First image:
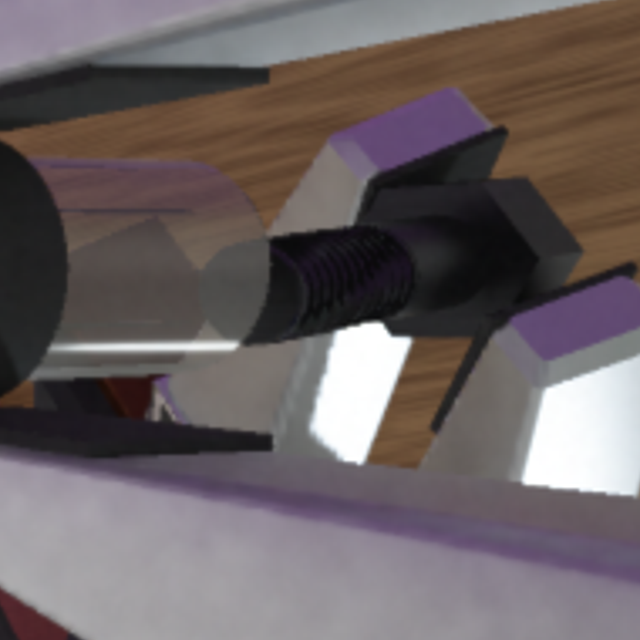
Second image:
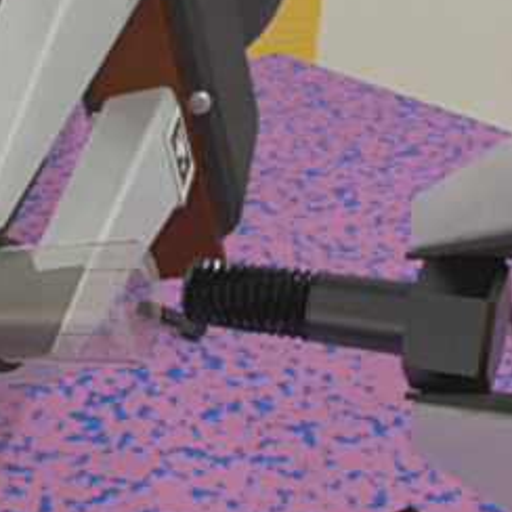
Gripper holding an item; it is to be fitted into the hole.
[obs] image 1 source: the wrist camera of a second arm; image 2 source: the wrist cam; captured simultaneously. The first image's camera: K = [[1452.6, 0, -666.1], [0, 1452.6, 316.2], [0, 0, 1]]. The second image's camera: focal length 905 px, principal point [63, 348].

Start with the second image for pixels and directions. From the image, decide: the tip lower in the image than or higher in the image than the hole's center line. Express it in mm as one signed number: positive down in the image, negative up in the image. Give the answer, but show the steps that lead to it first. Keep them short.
Tip at [194, 290], hole at [138, 302]
Gap along the axis ≈ 8.0 mm
Pushed straight in, it lands at [131, 291]
Its miss has a component of 10.5 px up in the image
Scale that way ≈ 8.26 px/mm
Offset = 10.5 / 8.26 = 1.3 mm
Answer: -1.3
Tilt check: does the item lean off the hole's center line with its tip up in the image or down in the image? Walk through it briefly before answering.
Tip at [194, 290]
30 mm back along its center line: [472, 327]
If it were straight, that would be at [478, 283]
The difference has a component of 43.7 px down in the image
At about 10.08 px/mm, that's 43.7 / 10.08 = 4.3 mm
Its back end leans asin(4.3 / 30) = 8° that way, so its tip points up in the image
Answer: Up
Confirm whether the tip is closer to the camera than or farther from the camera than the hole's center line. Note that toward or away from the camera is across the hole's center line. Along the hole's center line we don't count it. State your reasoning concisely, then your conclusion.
The second image: tip at [194, 290], hole at [138, 302]
The first image: tip at [247, 294], hole at [174, 266]
Let g be the gap along the axis, d the offset away from the second image's camera, and s the offset downward in the second image
s ≈ -1.3 mm
In the second image it looks 6.5 mm out along the axis: 0.91 g + 0.42 d = 6.5
In the first image it looks 2.1 mm across the axis (down is positive): -0.59 d - 0.81 s = 2.1
Solving: g = 8.0 mm, d = -1.8 mm
Answer: Closer
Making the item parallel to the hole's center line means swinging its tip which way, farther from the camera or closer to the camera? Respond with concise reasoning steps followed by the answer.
If it were straight, the item would be seen about 69° from end-on
It's seen about 66° from end-on
Its back end leans 69 - 66 = 3° closer to the camera, so its tip points farther from the camera
Answer: Closer
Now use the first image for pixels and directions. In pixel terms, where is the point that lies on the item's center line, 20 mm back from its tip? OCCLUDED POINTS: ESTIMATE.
[400, 268]
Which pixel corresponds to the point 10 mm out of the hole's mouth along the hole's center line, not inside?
[276, 265]
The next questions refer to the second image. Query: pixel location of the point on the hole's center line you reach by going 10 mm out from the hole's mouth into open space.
[216, 300]
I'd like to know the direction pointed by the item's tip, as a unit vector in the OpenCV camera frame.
[-0.84, -0.16, 0.52]
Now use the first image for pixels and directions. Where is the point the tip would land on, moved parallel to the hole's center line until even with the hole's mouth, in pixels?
[165, 296]
